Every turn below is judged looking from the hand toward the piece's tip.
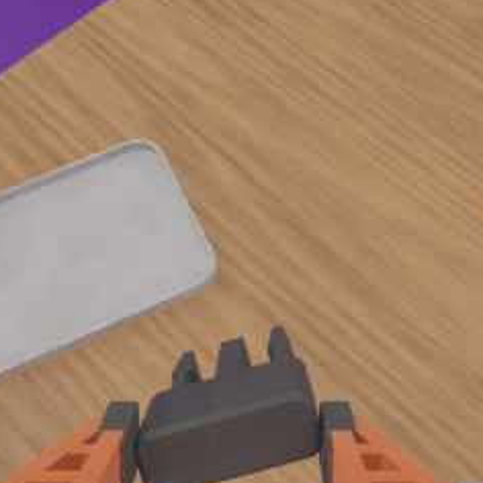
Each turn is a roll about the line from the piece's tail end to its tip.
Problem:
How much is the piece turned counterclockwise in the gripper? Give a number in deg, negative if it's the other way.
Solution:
16

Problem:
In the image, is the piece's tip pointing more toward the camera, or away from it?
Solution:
Away

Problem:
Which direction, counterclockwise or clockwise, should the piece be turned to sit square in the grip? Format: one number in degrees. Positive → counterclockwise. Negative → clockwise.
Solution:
-16
